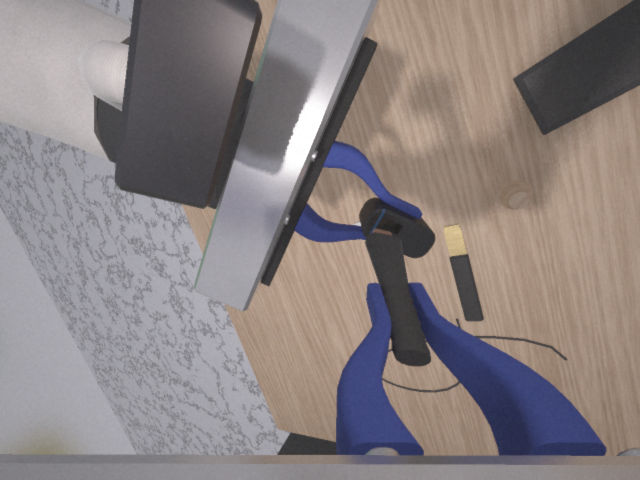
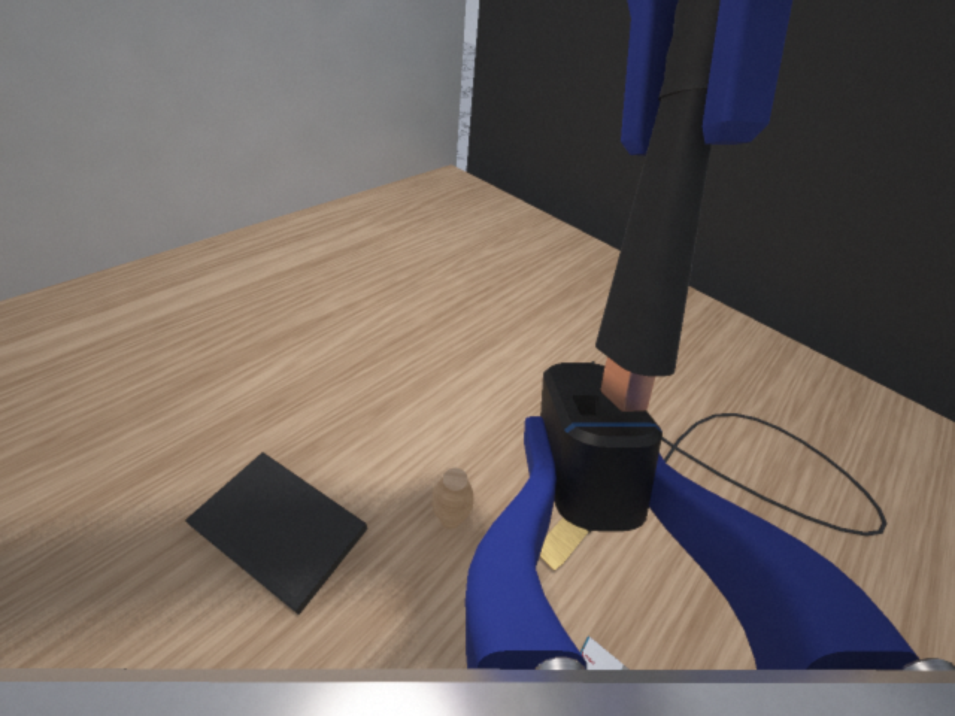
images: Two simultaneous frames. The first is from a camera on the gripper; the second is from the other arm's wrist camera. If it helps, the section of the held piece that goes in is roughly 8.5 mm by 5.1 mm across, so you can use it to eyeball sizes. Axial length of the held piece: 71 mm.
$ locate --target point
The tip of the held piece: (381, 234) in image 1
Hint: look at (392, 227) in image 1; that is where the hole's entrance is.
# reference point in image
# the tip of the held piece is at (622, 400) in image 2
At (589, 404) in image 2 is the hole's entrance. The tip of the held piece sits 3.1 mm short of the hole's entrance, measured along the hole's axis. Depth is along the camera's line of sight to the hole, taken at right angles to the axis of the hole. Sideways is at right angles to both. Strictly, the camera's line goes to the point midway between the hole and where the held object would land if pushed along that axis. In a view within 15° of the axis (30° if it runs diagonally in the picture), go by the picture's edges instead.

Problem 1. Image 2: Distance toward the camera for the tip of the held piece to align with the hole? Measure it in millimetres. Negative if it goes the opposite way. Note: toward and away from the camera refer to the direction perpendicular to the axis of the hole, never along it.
-2
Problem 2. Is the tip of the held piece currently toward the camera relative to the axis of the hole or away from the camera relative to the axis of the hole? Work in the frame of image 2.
toward
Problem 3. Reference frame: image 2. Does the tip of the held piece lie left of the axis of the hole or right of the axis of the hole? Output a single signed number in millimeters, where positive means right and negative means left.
+6
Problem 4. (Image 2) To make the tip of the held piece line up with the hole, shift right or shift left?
left
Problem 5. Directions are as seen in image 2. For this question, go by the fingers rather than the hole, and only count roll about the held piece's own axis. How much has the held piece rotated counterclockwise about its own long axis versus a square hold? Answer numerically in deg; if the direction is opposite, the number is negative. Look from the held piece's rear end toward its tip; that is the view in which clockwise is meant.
-13
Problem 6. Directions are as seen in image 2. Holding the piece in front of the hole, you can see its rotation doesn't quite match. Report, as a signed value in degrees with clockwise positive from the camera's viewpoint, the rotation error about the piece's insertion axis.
-12 degrees
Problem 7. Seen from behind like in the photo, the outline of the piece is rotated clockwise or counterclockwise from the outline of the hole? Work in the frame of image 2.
counterclockwise
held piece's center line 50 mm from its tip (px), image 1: (399, 304)
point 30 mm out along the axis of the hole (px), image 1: (408, 257)
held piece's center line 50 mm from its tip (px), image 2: (692, 79)
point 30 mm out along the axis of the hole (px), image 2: (607, 246)
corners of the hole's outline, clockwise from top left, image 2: (571, 395), (597, 395), (609, 415), (580, 415)
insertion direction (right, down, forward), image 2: [0.00, 0.93, 0.36]
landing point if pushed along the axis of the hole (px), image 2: (620, 415)
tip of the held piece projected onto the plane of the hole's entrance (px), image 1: (380, 231)
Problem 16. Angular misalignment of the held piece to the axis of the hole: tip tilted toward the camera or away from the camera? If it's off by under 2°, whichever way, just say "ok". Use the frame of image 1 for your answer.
ok
